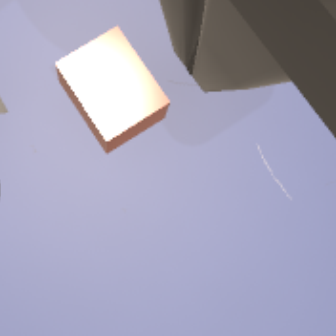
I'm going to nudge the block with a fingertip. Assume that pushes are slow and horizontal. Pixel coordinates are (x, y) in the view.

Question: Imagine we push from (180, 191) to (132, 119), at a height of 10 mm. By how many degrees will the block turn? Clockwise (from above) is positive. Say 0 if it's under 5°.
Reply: 0
